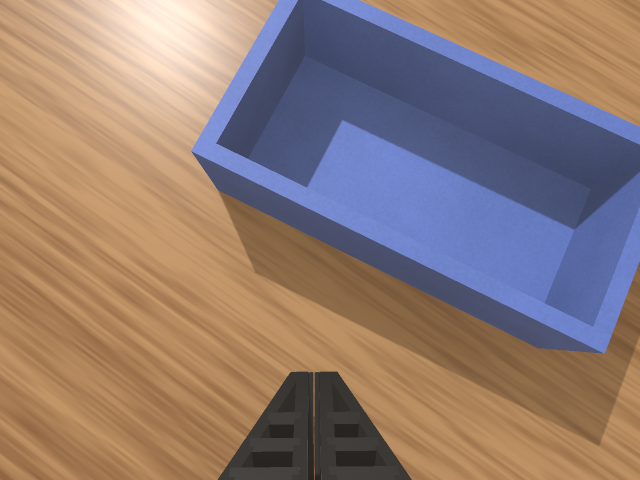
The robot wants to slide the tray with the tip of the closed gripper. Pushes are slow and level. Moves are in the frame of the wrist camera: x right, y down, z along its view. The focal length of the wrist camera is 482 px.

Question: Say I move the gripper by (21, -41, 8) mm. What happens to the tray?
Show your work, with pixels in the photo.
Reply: The push goes from (314, 384) to (396, 214).
In the photo, it goes mostly up.
The center of mass is at (420, 175).
The push's line passes through the center of mass.
Pushing up, through the center of mass, slides it with almost no turn.
Answer: It slides along with almost no turn.
